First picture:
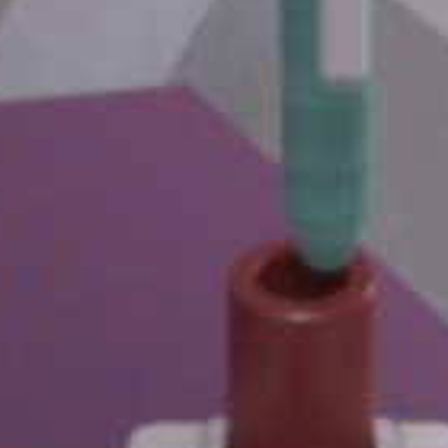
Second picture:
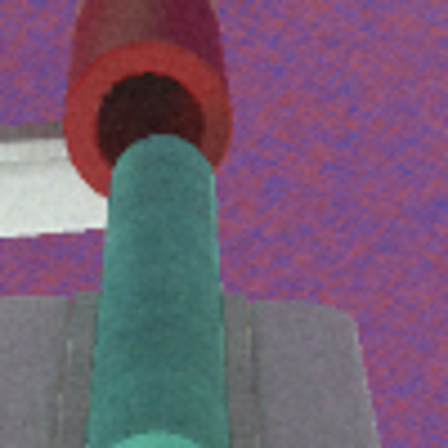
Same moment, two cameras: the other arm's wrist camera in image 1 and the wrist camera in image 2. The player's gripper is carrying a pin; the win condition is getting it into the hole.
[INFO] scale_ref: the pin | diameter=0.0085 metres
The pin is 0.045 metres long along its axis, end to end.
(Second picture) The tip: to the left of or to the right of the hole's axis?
right

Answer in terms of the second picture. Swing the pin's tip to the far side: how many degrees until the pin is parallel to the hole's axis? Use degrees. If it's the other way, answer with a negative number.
-1

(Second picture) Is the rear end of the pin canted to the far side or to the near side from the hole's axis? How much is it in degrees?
1 degree to the near side

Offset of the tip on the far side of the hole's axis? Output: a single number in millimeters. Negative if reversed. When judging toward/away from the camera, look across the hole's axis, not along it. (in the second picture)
2.4

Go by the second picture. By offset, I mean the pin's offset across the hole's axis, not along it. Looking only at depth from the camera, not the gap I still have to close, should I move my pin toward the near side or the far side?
Toward the near side.

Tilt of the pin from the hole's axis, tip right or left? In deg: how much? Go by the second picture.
1 degree right
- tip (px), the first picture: [326, 256]
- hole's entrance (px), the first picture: [301, 273]
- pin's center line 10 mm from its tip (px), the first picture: [326, 159]
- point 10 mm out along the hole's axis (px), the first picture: [303, 174]
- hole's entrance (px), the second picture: [148, 127]
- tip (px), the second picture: [163, 160]
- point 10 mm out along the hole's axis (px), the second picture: [149, 182]
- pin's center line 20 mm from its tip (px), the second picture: [160, 283]
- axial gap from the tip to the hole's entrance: 1.1 mm
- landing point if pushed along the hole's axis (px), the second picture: [162, 154]
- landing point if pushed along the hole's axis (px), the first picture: [326, 266]

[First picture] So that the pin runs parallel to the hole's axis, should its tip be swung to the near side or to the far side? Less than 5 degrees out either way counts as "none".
none
